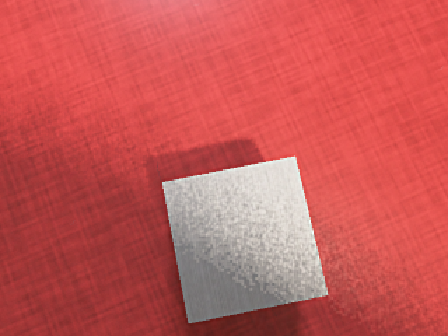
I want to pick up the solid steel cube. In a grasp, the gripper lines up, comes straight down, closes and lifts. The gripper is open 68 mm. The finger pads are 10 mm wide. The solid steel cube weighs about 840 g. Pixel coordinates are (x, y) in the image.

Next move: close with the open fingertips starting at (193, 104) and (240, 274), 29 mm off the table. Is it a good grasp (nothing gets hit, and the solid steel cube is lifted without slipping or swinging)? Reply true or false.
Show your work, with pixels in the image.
Way in: a finger hits the solid steel cube at (236, 303).
Answer: false
